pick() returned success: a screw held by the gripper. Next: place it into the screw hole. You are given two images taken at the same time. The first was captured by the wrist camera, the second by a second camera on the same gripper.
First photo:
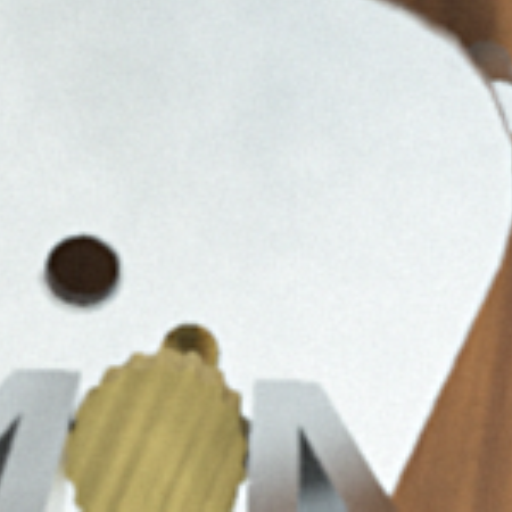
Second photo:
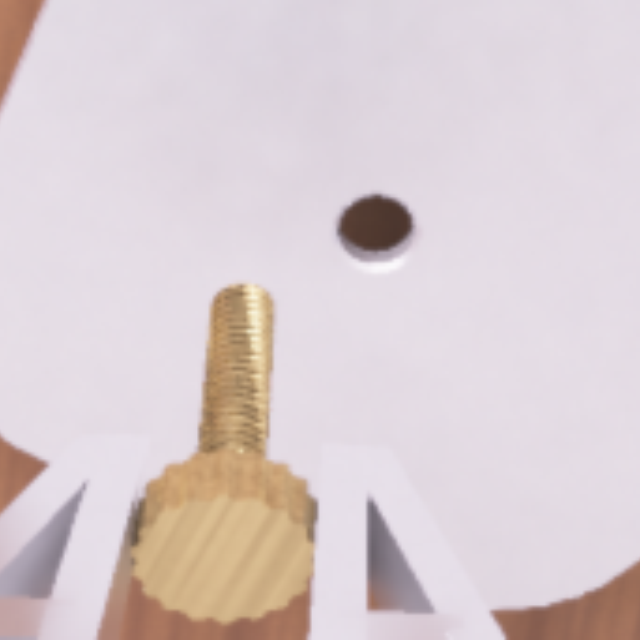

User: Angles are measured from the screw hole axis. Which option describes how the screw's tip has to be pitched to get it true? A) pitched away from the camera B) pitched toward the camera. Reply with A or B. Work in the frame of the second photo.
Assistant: A
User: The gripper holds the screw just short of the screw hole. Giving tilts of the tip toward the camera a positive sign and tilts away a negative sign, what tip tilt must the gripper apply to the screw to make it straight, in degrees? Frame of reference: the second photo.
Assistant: -12°
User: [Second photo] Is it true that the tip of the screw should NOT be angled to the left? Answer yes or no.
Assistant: yes
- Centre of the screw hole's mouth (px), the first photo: (81, 273)
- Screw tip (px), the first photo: (189, 353)
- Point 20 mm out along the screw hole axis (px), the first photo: (41, 401)
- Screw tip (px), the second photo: (243, 305)
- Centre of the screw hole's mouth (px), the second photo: (376, 233)
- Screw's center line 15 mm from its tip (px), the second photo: (231, 468)
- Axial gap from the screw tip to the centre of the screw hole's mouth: 12 mm
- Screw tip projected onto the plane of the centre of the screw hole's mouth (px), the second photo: (253, 223)
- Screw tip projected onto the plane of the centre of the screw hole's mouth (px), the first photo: (200, 283)
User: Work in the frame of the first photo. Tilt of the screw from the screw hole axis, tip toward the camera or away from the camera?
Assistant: Away
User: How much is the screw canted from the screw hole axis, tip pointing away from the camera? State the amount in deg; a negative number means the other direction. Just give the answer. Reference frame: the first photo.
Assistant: 11
